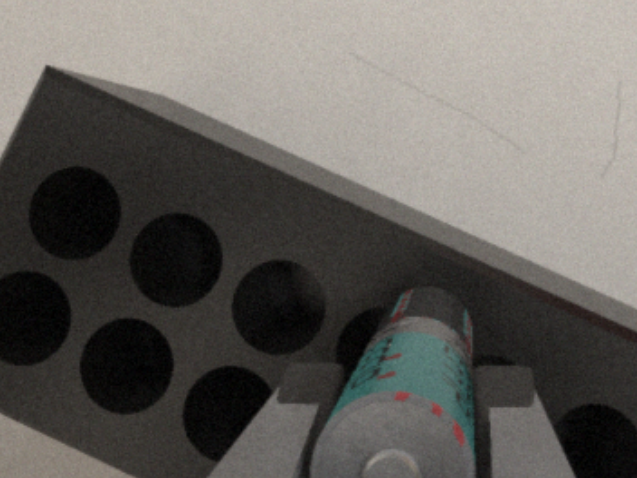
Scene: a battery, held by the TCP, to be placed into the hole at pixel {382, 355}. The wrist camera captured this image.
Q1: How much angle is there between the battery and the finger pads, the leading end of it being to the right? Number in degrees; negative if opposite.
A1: 0

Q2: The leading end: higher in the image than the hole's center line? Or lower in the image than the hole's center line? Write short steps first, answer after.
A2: Leading end at [426, 332], hole at [382, 355]
Gap along the axis ≈ 9.6 mm
Pushed straight in, it lands at [430, 319]
Its miss has a component of 35.9 px toward the top of the picture
Scale that way ≈ 5.98 px/mm
Offset = 35.9 / 5.98 = 6.0 mm
So: Higher

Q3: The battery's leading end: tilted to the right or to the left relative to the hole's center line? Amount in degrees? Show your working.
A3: Leading end at [426, 332]
30 mm back along its center line: [411, 397]
If it were straight, that would be at [412, 390]
The difference has a component of 0.9 px to the left
At about 8.74 px/mm, that's 0.9 / 8.74 = 0.1 mm
Its rear end leans asin(0.1 / 30) = 0° that way
So: 0 degrees

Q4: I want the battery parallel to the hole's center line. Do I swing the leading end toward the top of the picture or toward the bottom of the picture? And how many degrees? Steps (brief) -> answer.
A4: Leading end at [426, 332]
30 mm back along its center line: [411, 397]
If it were straight, that would be at [412, 390]
The difference has a component of 6.8 px toward the bottom of the picture
At about 8.97 px/mm, that's 6.8 / 8.97 = 0.8 mm
Its rear end leans asin(0.8 / 30) = 2° that way, so its leading end points toward the top of the picture
So: Down, 2 degrees

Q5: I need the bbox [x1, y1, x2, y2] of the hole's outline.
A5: [335, 307, 430, 403]

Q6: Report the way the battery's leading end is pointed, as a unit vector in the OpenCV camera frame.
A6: [0.02, 0.05, 1.00]

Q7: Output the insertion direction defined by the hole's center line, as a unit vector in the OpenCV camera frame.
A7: [0.01, 0.07, 1.00]

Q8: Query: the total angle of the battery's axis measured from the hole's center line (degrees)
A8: 1 degree

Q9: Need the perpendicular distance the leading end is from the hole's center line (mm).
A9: 10.0 mm
